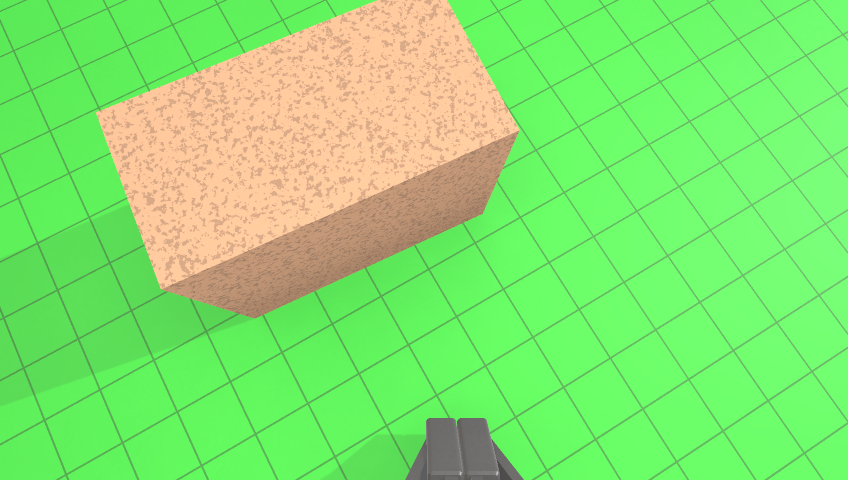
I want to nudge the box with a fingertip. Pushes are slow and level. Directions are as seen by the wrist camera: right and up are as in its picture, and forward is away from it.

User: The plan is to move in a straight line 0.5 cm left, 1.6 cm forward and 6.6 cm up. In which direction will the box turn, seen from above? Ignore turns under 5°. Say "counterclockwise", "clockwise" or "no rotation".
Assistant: counterclockwise

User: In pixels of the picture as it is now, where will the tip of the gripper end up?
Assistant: [432, 176]

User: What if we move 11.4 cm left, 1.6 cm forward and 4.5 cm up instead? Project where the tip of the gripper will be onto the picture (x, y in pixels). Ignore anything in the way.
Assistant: [29, 256]
